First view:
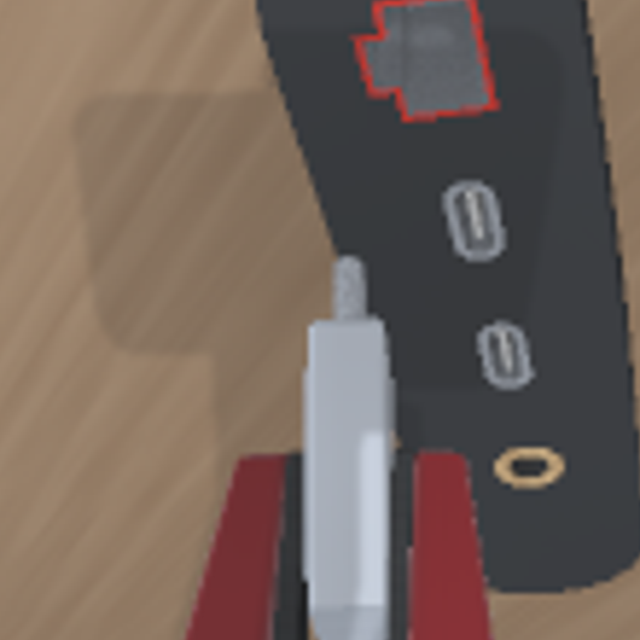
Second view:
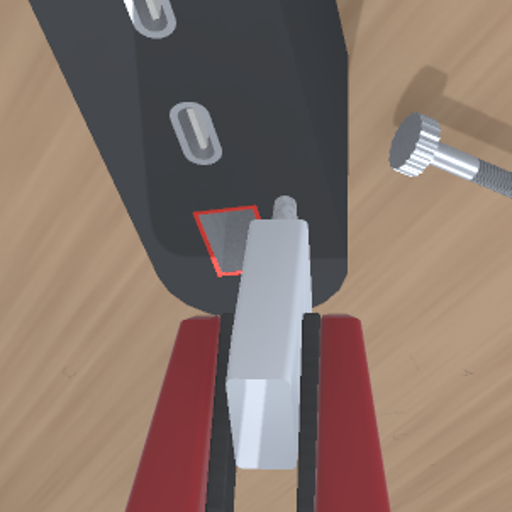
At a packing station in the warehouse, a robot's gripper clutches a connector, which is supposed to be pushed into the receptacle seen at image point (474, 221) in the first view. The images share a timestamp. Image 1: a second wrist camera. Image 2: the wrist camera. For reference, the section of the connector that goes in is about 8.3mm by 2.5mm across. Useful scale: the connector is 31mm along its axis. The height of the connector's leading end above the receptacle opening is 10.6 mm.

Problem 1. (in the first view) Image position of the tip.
(350, 279)

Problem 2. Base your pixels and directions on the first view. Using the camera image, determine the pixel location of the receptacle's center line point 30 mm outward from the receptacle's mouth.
(479, 494)

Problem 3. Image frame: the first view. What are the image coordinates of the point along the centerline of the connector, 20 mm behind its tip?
(352, 496)

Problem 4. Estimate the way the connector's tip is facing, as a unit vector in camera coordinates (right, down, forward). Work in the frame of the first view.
[0.00, -0.91, 0.41]

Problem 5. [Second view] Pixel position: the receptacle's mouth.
(196, 134)

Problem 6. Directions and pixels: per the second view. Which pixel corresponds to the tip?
(286, 223)

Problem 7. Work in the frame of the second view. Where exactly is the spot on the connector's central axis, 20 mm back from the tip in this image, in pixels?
(272, 344)

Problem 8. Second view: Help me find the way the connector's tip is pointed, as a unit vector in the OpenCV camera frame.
[0.10, -0.66, 0.75]

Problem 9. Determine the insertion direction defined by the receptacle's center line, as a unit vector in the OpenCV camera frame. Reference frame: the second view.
[0.06, -0.80, 0.60]

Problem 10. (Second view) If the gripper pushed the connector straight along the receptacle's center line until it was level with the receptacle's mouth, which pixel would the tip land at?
(289, 156)

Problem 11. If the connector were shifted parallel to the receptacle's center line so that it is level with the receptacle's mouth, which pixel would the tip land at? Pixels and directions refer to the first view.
(355, 192)

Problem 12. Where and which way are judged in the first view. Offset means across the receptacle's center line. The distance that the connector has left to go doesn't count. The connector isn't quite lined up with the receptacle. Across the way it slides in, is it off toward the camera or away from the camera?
toward

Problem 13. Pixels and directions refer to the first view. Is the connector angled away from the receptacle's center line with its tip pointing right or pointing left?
left

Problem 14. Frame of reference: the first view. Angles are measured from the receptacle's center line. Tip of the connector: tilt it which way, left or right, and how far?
2.3° to the right

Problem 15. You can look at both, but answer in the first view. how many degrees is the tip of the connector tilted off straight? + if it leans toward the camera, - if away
+11.9°

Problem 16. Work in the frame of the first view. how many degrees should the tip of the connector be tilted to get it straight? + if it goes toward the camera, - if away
-11.9°

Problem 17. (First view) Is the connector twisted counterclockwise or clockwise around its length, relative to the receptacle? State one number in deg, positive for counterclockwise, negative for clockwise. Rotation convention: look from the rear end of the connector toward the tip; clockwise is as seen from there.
-7.9

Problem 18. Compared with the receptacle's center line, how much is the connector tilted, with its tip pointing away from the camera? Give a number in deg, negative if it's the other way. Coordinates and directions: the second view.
11.6

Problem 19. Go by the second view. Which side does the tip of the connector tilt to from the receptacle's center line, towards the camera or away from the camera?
away
